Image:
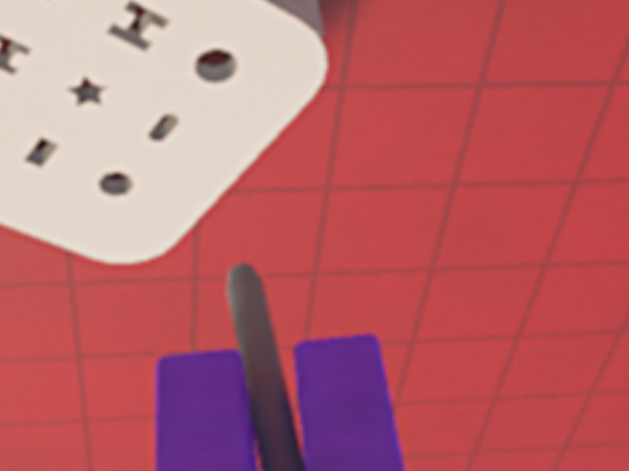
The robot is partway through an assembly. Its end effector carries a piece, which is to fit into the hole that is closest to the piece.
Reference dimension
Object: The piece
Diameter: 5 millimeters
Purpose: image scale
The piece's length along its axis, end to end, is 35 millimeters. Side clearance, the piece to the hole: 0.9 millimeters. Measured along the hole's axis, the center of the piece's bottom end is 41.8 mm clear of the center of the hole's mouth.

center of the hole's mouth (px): (215, 66)
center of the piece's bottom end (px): (241, 272)
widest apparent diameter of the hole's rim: 45 px
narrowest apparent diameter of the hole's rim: 35 px
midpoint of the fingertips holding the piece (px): (274, 405)
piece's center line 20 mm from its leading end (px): (267, 395)
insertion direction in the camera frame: [-0.12, -0.78, 0.61]
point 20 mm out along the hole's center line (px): (227, 158)
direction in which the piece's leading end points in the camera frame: [-0.18, -0.75, 0.64]
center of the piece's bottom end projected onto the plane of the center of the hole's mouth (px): (216, 61)

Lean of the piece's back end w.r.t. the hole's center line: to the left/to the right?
right

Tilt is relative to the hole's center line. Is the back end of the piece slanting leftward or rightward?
It slants rightward.

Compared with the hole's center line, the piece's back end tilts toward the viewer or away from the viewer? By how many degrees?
2° toward

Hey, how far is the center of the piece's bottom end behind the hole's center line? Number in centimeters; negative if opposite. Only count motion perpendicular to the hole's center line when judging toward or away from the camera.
-0.1

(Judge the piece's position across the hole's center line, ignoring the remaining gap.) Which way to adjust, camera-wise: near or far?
Far.
